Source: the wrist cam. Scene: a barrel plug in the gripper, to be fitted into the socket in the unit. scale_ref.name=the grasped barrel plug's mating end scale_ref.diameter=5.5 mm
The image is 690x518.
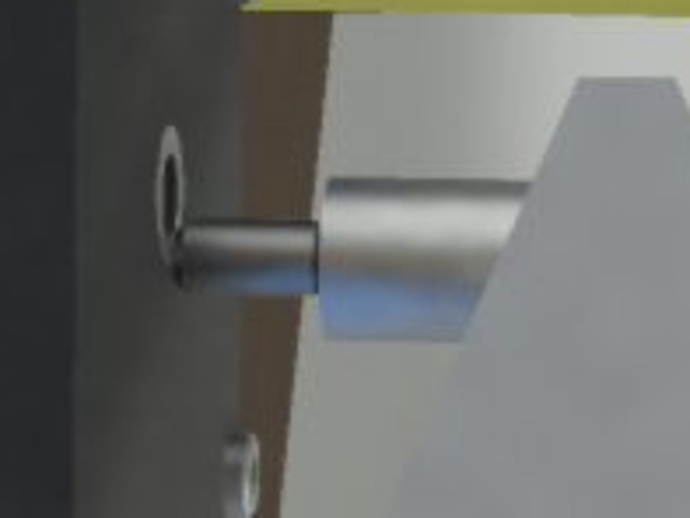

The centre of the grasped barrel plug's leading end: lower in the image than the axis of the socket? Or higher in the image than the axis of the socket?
lower

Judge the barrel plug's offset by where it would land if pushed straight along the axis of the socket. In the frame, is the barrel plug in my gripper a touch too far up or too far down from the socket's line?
down

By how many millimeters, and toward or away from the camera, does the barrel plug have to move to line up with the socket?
2.2 mm toward the camera.

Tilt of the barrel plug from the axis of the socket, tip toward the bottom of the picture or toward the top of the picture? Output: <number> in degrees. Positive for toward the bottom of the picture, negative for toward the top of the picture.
-1

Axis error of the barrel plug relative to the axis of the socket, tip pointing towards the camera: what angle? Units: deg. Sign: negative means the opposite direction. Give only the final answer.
0

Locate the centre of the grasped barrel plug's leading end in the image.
[176, 255]

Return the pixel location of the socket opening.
[169, 195]

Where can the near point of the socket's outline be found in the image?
[161, 194]

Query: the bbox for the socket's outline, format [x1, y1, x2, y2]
[161, 153, 177, 237]

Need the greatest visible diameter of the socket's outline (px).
85 px

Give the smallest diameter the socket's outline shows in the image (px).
16 px

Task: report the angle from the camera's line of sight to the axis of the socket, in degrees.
79 degrees

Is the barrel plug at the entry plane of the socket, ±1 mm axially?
yes

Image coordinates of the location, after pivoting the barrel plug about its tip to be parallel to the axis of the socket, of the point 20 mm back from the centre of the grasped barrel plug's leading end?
[452, 255]

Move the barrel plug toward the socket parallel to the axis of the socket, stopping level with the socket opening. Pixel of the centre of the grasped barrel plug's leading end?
[174, 255]

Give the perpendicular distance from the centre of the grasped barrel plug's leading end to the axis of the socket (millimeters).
4.8 mm
